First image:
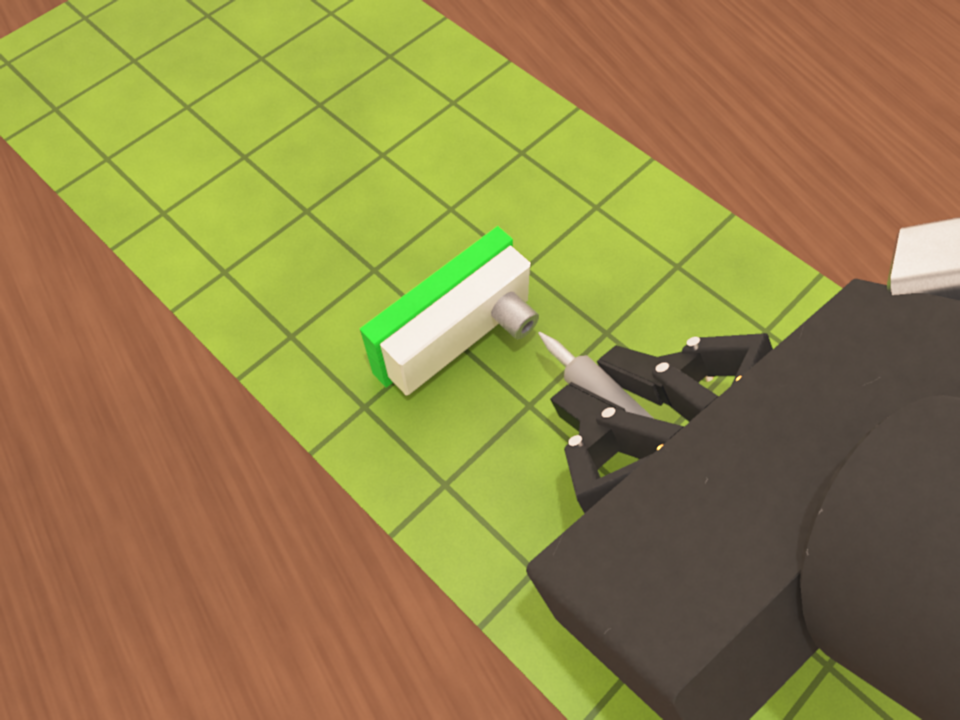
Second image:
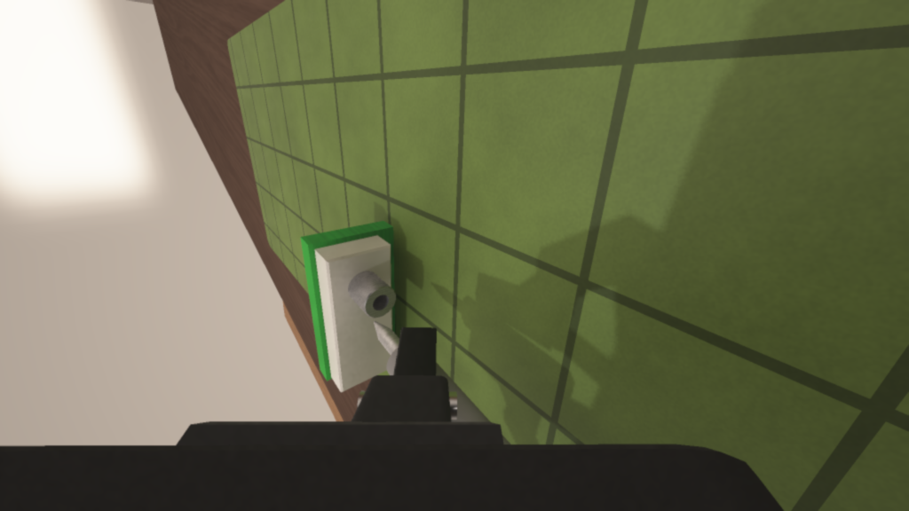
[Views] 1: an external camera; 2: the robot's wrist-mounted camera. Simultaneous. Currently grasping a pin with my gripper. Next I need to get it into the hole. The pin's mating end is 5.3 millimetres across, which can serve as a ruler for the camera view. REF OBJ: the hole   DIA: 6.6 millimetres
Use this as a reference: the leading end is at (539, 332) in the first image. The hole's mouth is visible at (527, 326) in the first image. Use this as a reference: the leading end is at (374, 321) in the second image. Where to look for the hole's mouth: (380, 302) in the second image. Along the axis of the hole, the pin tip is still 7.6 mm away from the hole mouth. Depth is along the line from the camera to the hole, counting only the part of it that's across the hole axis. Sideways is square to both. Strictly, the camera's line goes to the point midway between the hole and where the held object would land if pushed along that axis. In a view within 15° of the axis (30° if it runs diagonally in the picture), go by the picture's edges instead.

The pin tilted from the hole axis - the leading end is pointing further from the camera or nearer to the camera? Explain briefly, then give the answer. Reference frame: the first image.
If it were straight, the pin would be seen about 70° from end-on
It's seen about 68° from end-on
Its tail end leans 70 - 68 = 2° nearer to the camera, so its leading end points further from the camera
Answer: Further
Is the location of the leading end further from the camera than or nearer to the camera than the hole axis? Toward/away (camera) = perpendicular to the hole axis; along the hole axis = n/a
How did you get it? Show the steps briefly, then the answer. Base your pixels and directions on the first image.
The first image: leading end at (539, 332), hole at (527, 326)
The second image: leading end at (374, 321), hole at (380, 302)
Let g be the gap along the axis, d the offset away from the first image's camera, and s the offset downward in the first image
s ≈ -1.4 mm
In the first image it looks 4.8 mm out along the axis: 0.94 g + 0.35 d = 4.8
In the second image it looks 6.1 mm across the axis (down is positive): -0.98 d + 0.18 s = 6.1
Solving: g = 7.5 mm, d = -6.5 mm
Answer: Nearer
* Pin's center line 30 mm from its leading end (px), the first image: (593, 384)
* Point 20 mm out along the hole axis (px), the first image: (563, 359)
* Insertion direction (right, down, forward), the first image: [-0.67, -0.65, 0.37]
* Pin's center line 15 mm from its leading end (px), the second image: (395, 347)
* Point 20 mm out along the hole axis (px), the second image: (409, 331)
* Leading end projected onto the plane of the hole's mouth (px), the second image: (364, 311)
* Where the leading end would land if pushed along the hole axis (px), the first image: (525, 320)
